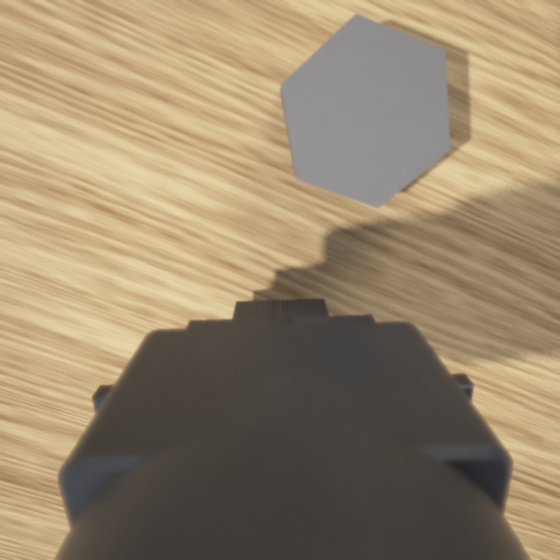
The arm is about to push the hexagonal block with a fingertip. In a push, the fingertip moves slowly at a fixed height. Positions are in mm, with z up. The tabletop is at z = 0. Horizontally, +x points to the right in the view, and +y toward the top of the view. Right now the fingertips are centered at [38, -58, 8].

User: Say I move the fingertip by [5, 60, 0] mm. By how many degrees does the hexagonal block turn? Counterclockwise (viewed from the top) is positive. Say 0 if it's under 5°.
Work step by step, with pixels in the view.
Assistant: The push goes from [280, 319] to [297, 151].
In the view, it goes mostly up.
The center of mass is at [360, 119].
The push's line passes left of the center of mass.
Pushing up, left of the center of mass, turns it clockwise.
Answer: -10
